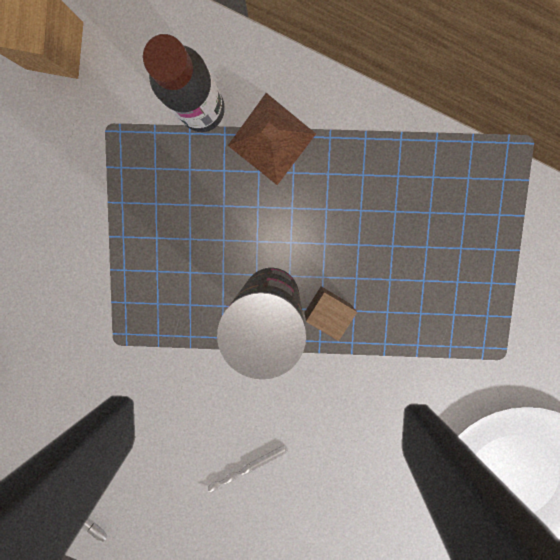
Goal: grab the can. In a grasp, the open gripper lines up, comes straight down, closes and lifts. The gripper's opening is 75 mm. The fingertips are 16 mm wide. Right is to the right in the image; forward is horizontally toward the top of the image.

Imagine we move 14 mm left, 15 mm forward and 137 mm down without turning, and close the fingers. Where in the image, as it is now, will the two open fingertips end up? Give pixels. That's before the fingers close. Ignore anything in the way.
(199, 287) and (315, 289)

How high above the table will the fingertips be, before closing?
112 mm

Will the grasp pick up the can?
No.
